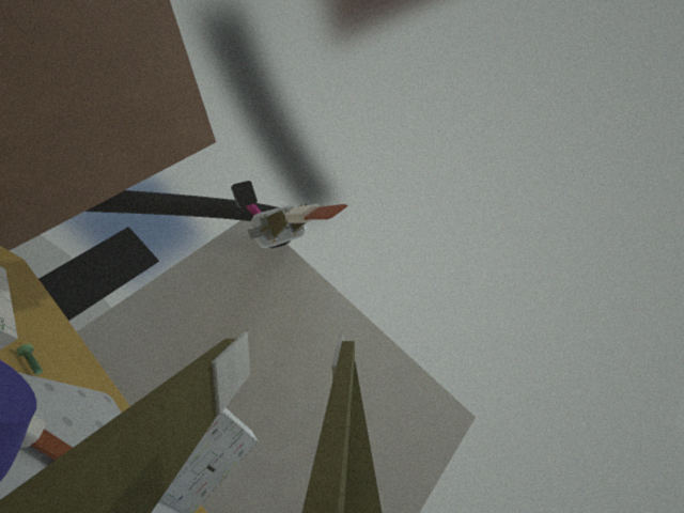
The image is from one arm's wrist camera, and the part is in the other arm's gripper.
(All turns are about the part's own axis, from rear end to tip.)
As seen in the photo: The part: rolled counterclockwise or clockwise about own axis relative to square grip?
counterclockwise

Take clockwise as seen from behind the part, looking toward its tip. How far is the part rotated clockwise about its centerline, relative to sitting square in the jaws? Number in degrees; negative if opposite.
18

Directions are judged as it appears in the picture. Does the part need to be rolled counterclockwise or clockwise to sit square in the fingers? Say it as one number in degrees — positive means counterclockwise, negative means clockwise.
-18

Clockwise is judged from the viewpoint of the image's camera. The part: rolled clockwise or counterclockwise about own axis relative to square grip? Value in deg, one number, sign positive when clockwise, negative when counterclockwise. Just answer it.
-18
